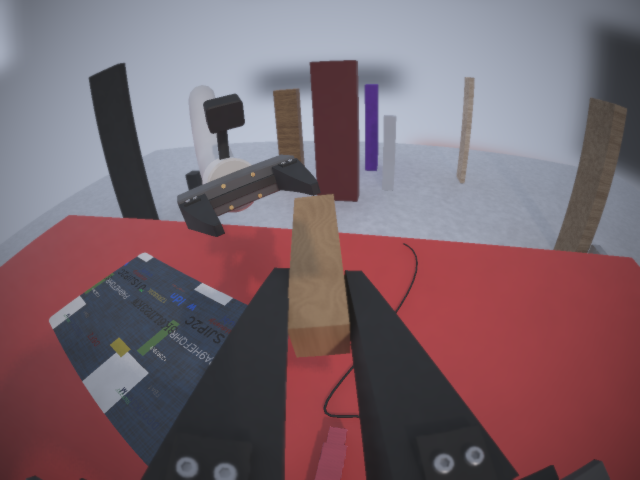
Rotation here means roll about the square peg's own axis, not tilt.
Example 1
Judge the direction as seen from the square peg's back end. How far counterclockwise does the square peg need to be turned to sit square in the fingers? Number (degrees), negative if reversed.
-10
